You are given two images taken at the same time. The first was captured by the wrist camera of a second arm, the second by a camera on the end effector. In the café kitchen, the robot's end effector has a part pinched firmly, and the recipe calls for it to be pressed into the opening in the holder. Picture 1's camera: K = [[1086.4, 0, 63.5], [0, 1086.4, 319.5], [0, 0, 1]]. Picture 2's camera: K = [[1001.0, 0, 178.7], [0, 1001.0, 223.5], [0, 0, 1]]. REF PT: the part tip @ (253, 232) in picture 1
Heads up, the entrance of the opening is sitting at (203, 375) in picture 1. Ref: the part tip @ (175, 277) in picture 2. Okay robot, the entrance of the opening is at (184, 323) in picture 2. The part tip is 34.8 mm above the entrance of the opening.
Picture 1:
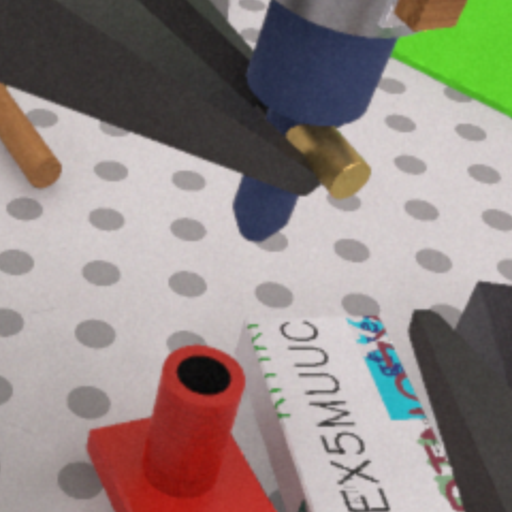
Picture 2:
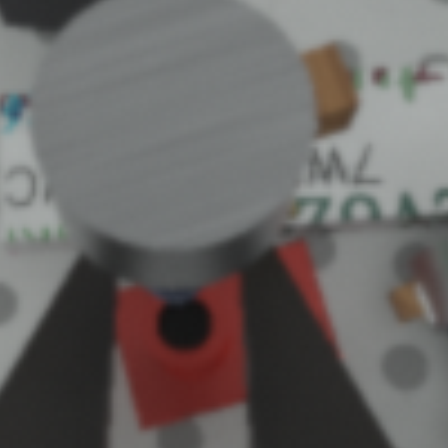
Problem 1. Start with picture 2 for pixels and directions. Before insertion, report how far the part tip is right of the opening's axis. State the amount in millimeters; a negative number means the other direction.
0.5
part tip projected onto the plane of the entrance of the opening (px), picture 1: (213, 377)
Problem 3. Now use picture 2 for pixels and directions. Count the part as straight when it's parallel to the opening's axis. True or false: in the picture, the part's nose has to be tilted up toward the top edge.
True
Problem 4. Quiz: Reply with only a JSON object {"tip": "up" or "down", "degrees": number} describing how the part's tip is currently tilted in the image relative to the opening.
{"tip": "down", "degrees": 3}
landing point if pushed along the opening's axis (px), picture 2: (187, 313)
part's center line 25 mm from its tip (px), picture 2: (174, 227)
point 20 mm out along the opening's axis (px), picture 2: (177, 305)
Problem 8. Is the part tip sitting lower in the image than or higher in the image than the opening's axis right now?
higher
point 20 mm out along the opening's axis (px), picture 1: (224, 296)
